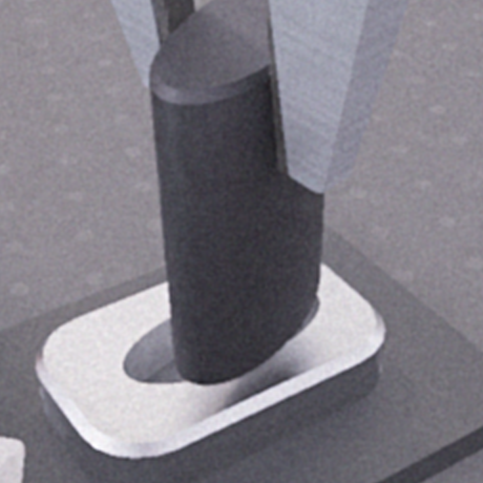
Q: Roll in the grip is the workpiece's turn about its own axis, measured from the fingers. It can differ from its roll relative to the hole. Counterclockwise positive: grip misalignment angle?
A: +22°
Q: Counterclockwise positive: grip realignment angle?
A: -22°
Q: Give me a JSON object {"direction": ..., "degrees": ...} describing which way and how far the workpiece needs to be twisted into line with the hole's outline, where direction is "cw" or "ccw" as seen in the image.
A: {"direction": "cw", "degrees": 30}
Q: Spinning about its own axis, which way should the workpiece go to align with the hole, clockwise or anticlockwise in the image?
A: It should go clockwise.
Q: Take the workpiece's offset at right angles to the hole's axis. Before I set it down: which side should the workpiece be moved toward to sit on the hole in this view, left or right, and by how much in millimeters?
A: Left, 5 millimeters
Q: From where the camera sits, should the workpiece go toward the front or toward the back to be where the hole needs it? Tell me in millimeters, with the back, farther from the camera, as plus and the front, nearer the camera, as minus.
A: +8 mm
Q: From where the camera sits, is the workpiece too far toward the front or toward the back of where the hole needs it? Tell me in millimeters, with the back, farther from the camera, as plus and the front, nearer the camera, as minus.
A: -8 mm
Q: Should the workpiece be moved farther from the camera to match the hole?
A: Yes
